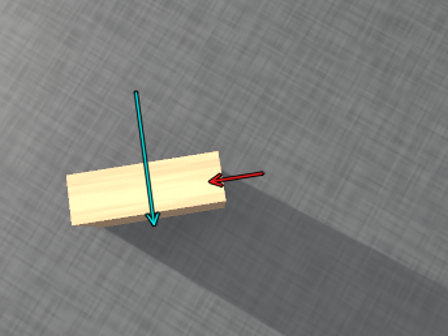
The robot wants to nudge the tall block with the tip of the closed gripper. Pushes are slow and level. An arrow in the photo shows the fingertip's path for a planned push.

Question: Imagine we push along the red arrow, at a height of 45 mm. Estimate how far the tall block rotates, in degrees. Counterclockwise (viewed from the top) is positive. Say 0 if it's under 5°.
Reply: 0
